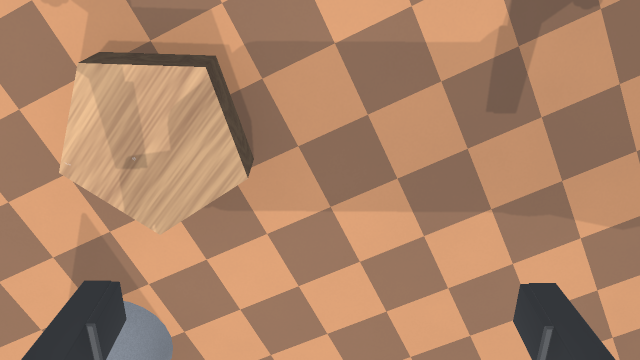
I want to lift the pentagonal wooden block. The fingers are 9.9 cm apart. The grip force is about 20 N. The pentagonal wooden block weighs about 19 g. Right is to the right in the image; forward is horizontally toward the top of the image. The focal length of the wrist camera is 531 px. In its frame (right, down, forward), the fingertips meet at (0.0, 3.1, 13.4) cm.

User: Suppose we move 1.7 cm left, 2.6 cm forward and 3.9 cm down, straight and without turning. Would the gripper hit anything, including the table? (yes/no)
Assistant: yes
